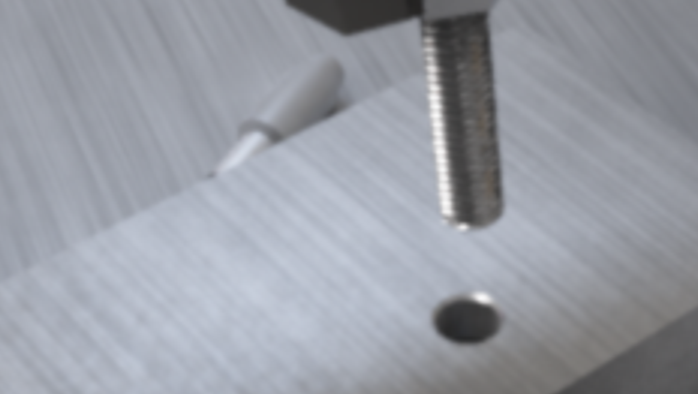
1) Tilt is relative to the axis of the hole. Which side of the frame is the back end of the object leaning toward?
Left
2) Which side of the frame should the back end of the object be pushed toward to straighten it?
Right
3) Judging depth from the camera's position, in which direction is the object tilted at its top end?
Away from the camera's position
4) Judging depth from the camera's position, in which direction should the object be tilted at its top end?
Toward the camera's position
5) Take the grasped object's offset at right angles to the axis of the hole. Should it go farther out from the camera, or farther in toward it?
Farther out from the camera, 1.0 mm.
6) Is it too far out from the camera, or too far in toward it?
Too far in toward the camera, 1.0 mm.
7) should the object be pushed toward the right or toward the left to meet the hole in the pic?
toward the left
